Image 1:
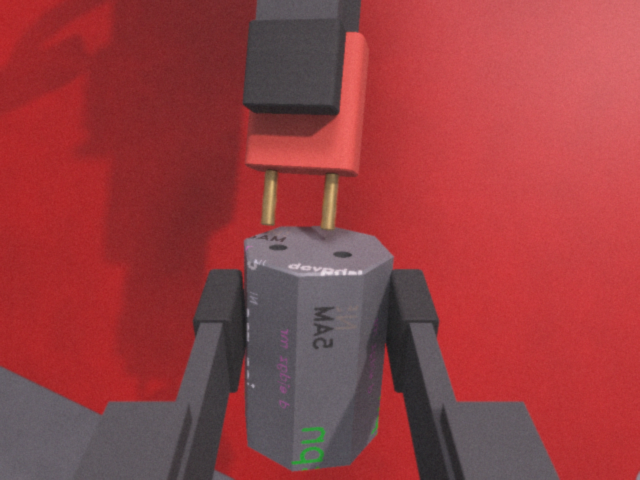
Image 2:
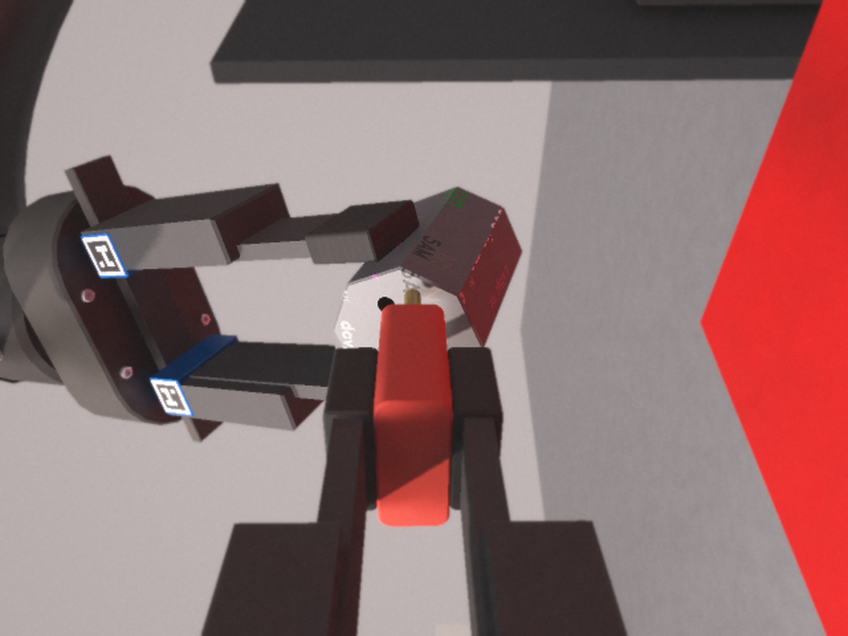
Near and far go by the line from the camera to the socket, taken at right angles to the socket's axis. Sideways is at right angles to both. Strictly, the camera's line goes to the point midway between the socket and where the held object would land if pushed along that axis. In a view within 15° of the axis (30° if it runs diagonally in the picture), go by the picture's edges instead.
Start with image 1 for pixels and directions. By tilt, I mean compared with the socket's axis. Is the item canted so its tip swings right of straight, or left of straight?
Left

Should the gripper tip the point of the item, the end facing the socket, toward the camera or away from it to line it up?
Away from it

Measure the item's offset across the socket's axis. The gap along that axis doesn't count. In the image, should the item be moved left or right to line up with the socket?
Right

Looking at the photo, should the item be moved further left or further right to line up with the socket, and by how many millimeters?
Further right, 4.0 mm

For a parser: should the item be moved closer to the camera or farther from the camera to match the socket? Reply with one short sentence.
It should be moved closer to the camera.

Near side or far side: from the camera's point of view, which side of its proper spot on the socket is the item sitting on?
Far side

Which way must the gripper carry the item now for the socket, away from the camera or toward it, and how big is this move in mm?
Toward the camera, 9.8 mm.
